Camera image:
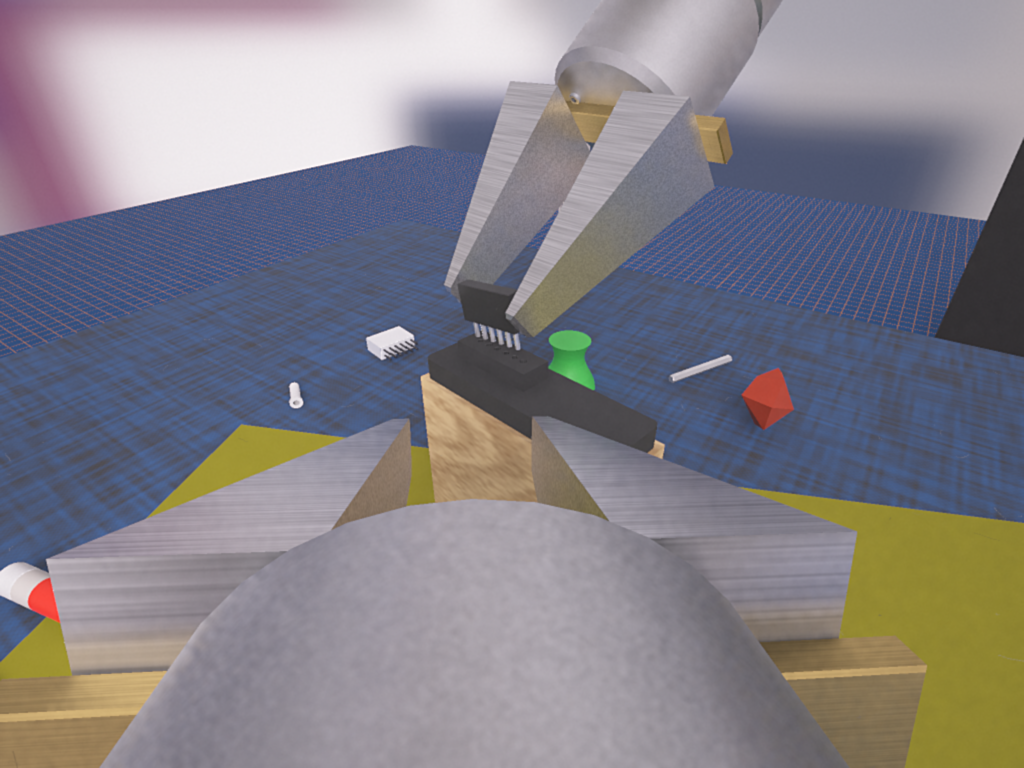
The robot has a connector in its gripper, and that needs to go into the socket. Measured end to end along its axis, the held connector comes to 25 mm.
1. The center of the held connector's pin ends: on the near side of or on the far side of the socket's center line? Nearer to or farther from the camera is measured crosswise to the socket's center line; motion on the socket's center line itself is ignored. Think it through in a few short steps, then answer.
Lower end at (497, 342), socket at (501, 350)
Gap along the axis ≈ 2.1 mm
Pushed straight in, it lands at (497, 346)
Its miss has a component of 4.0 px to the far side
Scale that way ≈ 1.16 px/mm
Offset = 4.0 / 1.16 = 3.4 mm
So: far side
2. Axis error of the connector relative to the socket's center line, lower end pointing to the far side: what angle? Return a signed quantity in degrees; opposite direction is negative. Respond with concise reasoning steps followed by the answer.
If it were straight, the connector would be seen about 62° from end-on
It's seen about 66° from end-on
Its back end leans 66 - 62 = 4° to the far side, so its lower end points to the near side
So: -4
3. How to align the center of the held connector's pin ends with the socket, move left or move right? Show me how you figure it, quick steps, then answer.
Lower end at (497, 342), socket at (501, 350)
Gap along the axis ≈ 2.1 mm
Pushed straight in, it lands at (497, 346)
Its miss has a component of 3.9 px left
Scale that way ≈ 2.38 px/mm
Offset = 3.9 / 2.38 = 1.6 mm
So: right
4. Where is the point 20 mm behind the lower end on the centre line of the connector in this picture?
(489, 297)
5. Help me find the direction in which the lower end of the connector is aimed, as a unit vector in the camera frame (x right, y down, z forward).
[0.16, 0.86, 0.48]
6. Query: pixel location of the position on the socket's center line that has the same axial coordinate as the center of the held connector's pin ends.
(501, 346)
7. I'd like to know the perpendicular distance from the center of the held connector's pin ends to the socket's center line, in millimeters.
3.8 mm
